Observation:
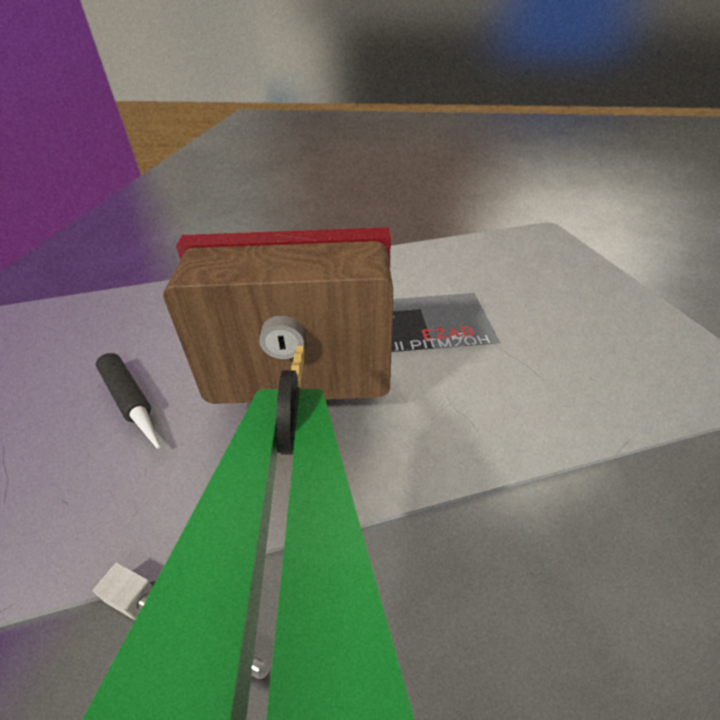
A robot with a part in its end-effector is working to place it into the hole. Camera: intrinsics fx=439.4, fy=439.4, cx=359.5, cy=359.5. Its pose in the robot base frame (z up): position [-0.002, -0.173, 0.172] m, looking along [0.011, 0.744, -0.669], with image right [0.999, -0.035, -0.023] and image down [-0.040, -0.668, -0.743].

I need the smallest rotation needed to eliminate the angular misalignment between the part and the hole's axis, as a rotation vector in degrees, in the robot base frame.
[12, 0, 0]

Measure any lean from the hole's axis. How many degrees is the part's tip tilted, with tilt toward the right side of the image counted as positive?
3°

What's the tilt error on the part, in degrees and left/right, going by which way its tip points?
3° right

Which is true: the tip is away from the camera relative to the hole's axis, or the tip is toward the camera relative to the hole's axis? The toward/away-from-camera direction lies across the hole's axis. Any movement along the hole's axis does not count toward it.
toward

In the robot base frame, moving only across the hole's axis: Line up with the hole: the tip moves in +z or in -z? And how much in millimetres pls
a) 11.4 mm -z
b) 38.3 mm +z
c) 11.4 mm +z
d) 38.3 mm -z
a

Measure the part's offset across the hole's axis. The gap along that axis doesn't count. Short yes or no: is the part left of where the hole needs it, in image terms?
No

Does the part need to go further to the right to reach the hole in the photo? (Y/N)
N

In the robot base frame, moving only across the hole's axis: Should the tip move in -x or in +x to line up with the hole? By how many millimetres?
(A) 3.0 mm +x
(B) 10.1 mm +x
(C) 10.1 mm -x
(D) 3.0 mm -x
C

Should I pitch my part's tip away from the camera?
No.

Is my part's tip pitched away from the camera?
Yes.

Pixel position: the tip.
[300, 347]

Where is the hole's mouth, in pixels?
[281, 342]

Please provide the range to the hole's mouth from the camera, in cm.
18.0 cm

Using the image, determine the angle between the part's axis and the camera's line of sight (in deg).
29°

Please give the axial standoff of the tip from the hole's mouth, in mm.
17.3 mm

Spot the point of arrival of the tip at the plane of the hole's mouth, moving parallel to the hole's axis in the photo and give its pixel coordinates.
[303, 318]

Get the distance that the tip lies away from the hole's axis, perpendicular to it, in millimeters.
15.2 mm

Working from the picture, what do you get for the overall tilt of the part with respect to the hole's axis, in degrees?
12°
